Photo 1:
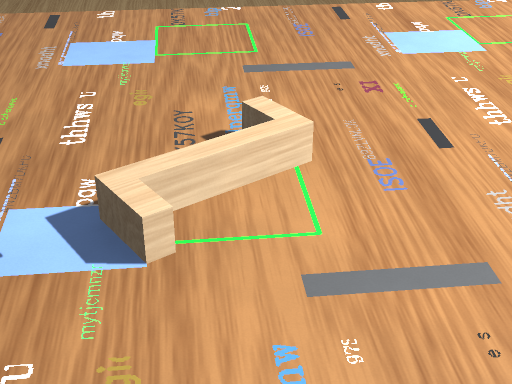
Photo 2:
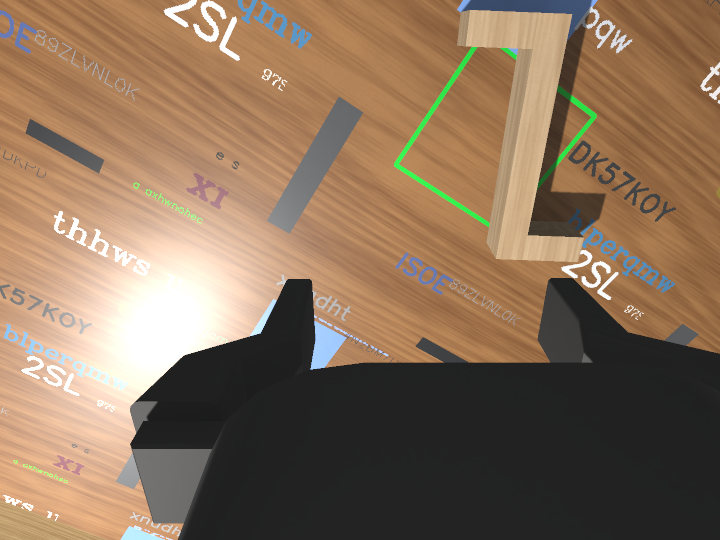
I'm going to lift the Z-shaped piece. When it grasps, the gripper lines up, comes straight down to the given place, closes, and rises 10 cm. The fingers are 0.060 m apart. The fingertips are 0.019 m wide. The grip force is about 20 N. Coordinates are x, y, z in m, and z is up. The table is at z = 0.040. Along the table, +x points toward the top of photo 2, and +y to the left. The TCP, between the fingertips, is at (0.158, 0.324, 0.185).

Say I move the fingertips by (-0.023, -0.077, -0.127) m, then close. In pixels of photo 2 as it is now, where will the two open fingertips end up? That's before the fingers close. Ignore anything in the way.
(487, 224) and (604, 224)

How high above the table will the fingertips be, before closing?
0.018 m

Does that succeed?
Yes.

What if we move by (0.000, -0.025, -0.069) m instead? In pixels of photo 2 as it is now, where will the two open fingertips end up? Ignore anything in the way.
(394, 221) and (548, 220)

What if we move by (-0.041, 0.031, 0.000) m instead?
(215, 428) and (414, 428)
